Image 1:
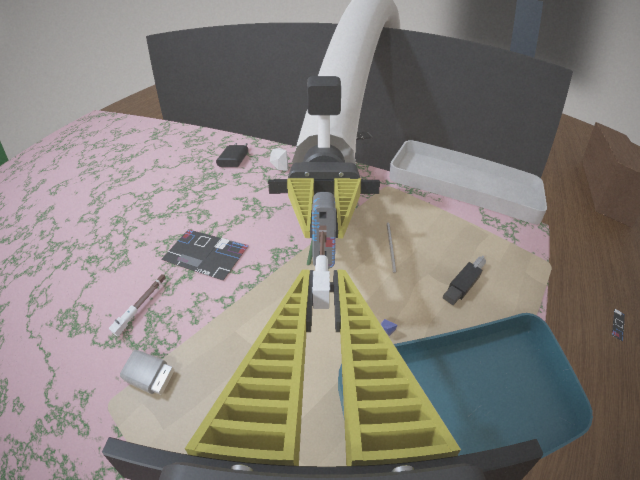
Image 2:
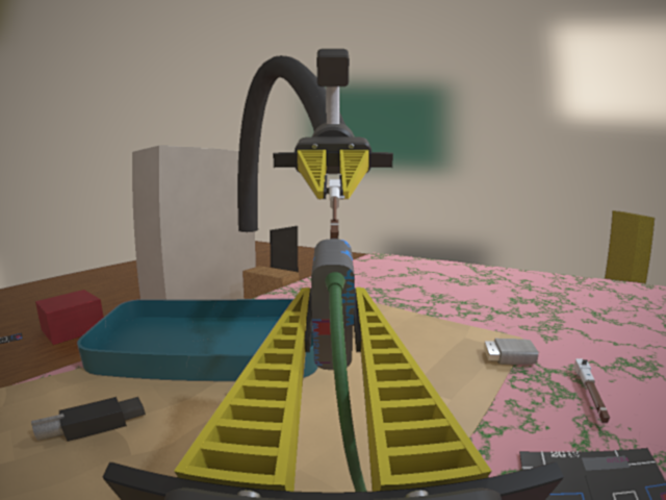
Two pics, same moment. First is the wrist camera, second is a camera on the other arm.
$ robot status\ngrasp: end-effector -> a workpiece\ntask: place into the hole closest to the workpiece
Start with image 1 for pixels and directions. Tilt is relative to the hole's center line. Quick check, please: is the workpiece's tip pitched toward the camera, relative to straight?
No
